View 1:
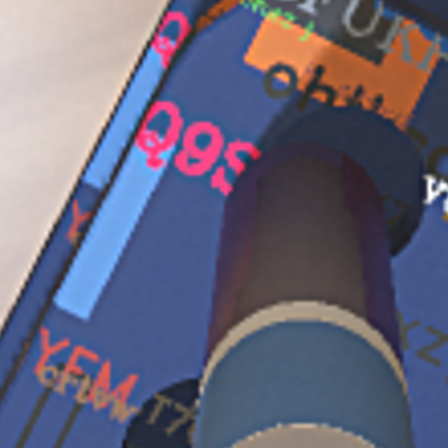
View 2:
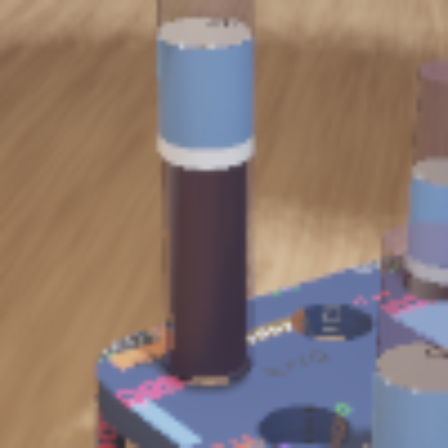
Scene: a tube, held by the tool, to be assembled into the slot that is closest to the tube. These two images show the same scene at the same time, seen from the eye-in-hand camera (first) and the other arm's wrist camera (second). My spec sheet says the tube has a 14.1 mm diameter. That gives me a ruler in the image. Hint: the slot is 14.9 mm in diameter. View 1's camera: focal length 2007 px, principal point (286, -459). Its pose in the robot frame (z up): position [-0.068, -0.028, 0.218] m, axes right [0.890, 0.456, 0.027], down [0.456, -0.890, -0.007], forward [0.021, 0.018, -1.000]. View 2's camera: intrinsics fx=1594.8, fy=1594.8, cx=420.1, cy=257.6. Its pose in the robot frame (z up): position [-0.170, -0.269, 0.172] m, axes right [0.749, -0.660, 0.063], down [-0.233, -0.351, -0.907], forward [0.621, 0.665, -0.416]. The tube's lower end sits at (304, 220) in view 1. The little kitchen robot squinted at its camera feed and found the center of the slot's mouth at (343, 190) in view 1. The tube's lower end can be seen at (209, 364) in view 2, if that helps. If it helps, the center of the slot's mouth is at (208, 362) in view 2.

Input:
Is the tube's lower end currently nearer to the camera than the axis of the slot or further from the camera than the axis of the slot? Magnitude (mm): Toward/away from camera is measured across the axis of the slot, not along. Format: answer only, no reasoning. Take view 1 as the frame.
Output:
1.5 mm further
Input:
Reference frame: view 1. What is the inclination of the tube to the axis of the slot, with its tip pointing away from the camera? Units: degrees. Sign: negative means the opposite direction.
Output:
0
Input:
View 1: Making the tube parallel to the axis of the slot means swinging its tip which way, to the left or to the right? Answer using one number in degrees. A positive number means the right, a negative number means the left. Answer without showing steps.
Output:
-2
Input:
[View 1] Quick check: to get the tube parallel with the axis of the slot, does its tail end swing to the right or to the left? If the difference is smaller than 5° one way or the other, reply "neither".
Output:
neither
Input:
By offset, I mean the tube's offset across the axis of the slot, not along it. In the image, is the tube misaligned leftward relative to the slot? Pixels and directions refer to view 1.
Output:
Yes
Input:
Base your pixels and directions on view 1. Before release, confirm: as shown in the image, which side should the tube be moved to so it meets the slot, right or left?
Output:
Right
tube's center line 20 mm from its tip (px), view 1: (303, 306)
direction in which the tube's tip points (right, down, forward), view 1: [0.01, 0.01, 1.00]
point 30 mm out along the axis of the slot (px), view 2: (210, 198)
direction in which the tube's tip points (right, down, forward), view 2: [-0.05, 0.89, 0.45]
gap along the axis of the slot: 1.8 mm
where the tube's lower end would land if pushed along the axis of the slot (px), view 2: (209, 374)
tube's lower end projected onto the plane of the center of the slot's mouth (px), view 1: (303, 213)
